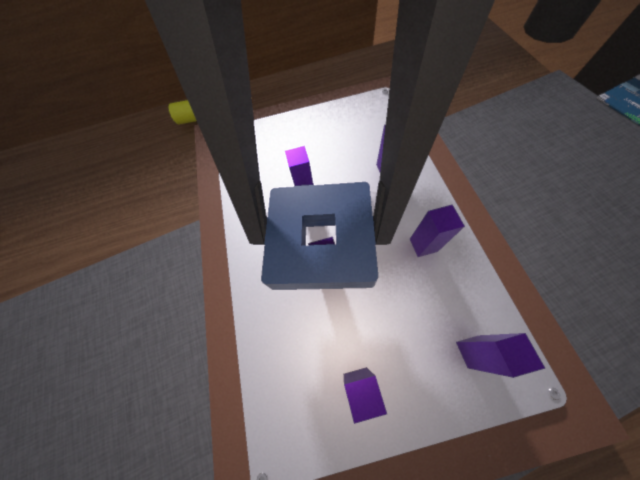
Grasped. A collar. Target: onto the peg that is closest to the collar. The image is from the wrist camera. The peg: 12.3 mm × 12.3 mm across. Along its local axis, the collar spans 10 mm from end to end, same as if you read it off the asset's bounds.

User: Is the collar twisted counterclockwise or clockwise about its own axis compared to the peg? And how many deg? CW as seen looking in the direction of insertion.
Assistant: 14° clockwise

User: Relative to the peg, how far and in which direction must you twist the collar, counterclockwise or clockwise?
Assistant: Twist it 14° counterclockwise.

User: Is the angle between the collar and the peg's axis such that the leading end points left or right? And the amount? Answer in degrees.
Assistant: 2° right
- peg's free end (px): [323, 251]
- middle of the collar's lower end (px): [321, 240]
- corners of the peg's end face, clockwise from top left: [307, 243], [332, 236], [340, 260], [313, 267]
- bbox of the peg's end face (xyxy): [307, 236, 340, 267]
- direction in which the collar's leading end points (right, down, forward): [0.11, 0.40, 0.91]
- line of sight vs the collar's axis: 24°
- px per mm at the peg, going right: 2.2
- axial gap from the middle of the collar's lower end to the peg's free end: 11.8 mm
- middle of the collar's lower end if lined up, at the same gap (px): [321, 241]
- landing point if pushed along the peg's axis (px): [323, 250]
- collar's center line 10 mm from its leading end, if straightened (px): [319, 229]
